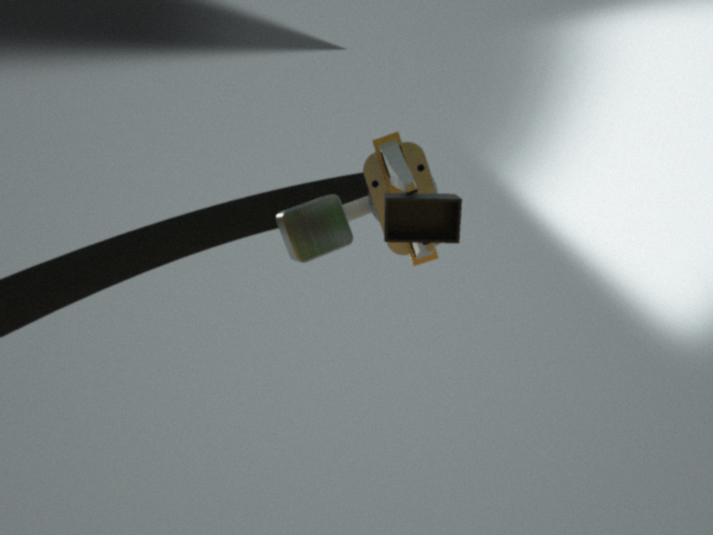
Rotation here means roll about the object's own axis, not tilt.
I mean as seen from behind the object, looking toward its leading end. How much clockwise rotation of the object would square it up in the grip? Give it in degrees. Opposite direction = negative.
+20

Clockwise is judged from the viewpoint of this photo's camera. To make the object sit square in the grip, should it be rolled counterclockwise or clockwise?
Counterclockwise

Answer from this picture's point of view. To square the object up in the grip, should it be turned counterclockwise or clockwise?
Counterclockwise

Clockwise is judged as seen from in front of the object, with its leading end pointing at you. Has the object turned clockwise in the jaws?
Yes
